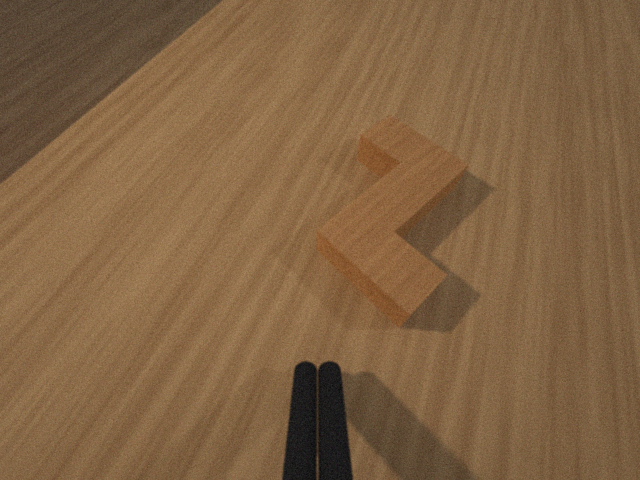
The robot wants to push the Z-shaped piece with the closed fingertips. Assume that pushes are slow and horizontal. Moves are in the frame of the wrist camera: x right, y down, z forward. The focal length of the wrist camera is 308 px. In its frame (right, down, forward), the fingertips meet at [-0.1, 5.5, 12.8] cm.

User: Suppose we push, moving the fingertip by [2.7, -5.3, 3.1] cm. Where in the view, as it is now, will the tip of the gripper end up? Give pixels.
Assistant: [370, 244]

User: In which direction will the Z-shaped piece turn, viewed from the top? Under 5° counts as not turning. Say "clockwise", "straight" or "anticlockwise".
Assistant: straight

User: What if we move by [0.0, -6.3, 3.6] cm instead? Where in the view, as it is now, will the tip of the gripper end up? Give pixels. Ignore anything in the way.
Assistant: [318, 225]

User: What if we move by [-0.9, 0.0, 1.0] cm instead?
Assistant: [298, 361]

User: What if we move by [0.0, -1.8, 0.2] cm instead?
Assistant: [317, 327]
